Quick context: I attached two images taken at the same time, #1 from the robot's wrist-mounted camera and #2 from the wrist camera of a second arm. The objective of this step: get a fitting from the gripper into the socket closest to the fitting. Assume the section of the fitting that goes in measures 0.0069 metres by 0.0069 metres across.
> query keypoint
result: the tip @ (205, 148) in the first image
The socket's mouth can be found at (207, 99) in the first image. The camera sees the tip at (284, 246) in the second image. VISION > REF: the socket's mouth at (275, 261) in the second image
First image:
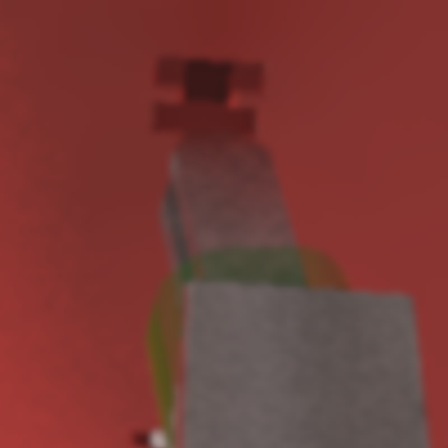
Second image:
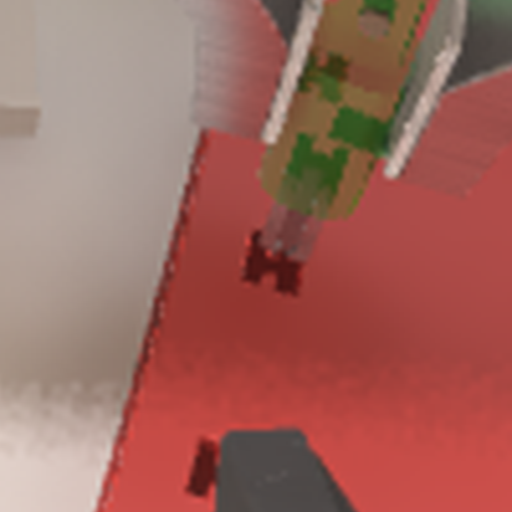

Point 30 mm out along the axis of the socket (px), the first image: (194, 434)
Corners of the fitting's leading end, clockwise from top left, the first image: (186, 131), (232, 131), (223, 165), (178, 165)
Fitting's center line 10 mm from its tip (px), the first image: (230, 248)
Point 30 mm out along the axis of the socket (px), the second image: (333, 164)
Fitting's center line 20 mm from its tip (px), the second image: (321, 153)
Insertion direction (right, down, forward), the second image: [-0.03, 0.41, 0.91]
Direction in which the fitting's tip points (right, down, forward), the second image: [-0.05, 0.58, 0.81]
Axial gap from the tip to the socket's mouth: 5 mm
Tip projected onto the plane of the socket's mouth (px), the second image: (274, 261)
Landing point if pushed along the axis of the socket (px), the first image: (207, 99)
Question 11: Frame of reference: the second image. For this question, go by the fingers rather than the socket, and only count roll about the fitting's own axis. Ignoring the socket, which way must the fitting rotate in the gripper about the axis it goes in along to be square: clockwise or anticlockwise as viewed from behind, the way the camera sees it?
anticlockwise
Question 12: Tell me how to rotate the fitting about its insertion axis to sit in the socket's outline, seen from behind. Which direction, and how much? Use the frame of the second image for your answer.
Counterclockwise, 6.4 degrees
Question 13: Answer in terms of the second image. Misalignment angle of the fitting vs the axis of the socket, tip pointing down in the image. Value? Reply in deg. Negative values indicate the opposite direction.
11.5
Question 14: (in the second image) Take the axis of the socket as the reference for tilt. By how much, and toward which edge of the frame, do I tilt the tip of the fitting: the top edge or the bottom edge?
11.5° toward the top edge
